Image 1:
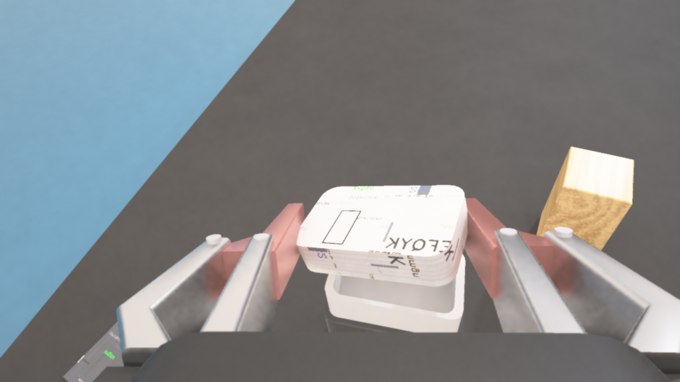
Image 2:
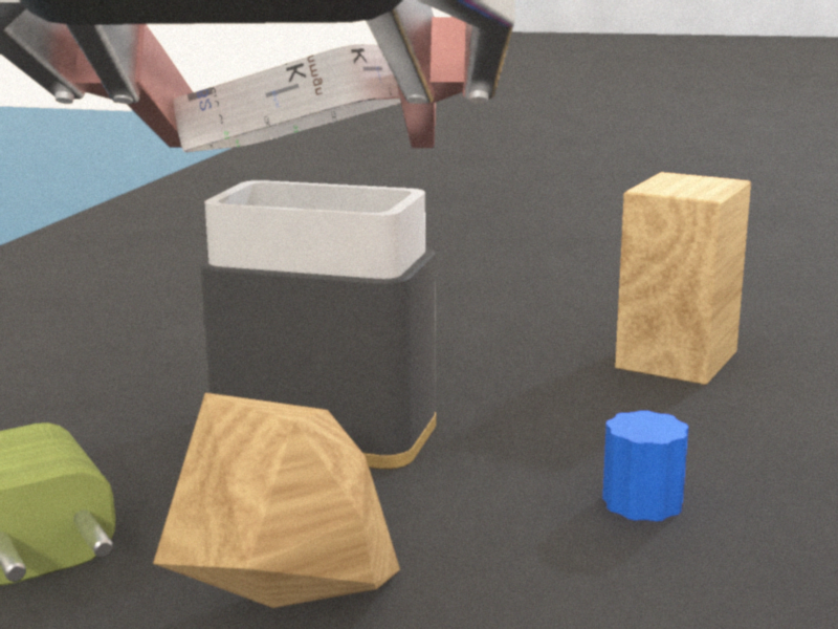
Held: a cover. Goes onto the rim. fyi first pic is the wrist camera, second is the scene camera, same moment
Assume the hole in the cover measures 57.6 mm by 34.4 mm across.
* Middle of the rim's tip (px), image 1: (395, 273)
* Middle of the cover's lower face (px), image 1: (385, 243)
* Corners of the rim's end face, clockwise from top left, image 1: (341, 233), (465, 251), (462, 321), (321, 295)
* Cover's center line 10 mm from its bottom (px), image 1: (378, 224)
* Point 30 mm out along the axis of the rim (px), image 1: (396, 228)
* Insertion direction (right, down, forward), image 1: [0.09, 0.69, 0.72]
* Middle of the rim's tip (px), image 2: (316, 196)
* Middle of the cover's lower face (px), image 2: (299, 125)
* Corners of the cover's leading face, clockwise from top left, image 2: (173, 154), (361, 100), (423, 96), (247, 145)
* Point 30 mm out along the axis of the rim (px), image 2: (312, 87)
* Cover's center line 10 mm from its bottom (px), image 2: (290, 88)
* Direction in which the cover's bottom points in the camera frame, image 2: [0.23, 0.97, 0.10]
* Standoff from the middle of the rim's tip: 19.6 mm
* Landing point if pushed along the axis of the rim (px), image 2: (302, 195)
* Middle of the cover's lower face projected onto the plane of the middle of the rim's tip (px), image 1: (385, 270)
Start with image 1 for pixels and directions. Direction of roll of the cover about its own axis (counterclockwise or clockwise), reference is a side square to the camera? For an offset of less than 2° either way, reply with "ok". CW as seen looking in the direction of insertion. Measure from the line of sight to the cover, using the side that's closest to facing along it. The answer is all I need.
Clockwise
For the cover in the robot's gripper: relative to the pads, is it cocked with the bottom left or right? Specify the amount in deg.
13° right
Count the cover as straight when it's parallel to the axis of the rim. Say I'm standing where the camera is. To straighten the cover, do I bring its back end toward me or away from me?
Toward
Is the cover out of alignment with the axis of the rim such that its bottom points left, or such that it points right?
Right
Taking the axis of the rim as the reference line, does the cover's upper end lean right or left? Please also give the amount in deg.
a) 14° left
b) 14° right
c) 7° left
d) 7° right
a
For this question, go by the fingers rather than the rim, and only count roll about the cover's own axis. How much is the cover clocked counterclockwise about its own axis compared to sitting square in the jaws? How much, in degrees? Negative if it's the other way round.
-21
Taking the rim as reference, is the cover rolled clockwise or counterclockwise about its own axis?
Clockwise
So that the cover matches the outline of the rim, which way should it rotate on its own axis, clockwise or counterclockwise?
Counterclockwise
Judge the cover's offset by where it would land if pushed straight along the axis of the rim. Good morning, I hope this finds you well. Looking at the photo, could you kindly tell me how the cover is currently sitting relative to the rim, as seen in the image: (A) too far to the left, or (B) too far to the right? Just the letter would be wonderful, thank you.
A
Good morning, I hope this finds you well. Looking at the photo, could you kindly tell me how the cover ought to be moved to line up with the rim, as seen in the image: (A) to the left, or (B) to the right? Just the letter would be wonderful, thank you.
B
